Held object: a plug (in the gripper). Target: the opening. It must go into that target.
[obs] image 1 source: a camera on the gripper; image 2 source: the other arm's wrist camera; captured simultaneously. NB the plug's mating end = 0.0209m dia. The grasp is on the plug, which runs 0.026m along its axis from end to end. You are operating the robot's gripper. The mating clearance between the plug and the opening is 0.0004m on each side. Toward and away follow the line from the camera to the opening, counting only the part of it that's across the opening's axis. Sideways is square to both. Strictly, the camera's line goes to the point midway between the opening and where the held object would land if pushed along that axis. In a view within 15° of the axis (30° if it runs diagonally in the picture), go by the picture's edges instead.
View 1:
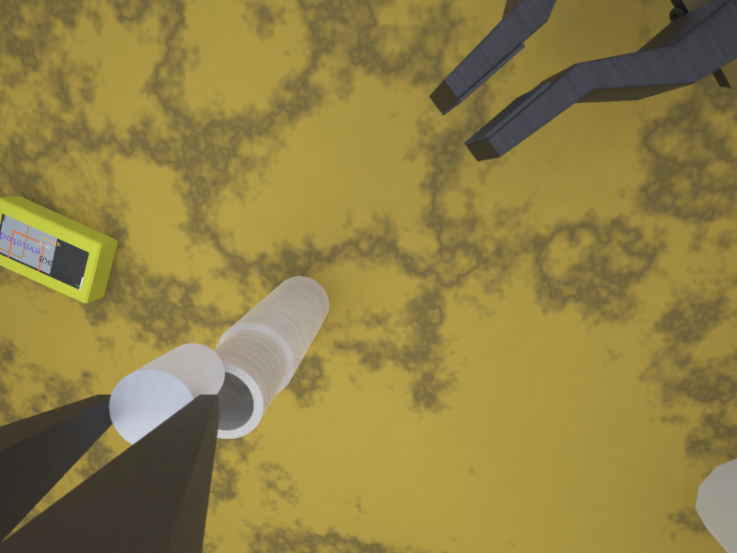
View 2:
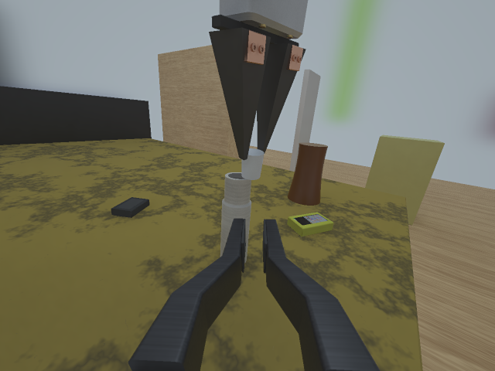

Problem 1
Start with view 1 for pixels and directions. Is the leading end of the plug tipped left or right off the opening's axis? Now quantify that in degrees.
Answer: left, 0.4°
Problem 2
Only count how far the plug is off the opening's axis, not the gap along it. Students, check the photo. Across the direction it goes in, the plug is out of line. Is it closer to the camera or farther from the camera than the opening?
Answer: Closer
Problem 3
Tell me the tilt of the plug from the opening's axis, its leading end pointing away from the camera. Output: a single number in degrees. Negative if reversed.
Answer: +8.1
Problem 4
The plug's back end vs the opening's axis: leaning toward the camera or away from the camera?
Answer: toward
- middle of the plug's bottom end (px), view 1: (194, 372)
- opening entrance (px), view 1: (221, 401)
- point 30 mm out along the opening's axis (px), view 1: (170, 464)
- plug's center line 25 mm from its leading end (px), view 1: (154, 409)
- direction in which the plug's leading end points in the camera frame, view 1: [0.00, -0.15, 0.99]
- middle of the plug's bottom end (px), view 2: (250, 175)
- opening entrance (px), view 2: (238, 175)
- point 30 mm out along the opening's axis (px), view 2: (240, 147)
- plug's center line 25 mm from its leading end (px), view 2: (252, 152)
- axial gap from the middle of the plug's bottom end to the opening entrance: 1.5 mm
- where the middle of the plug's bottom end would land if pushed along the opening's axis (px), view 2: (250, 177)
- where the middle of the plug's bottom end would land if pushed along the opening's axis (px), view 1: (196, 370)
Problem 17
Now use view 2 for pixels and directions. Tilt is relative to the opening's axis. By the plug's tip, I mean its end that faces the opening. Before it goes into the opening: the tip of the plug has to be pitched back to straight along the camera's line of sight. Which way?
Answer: Toward the lens
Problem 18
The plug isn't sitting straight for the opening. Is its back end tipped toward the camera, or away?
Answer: Toward
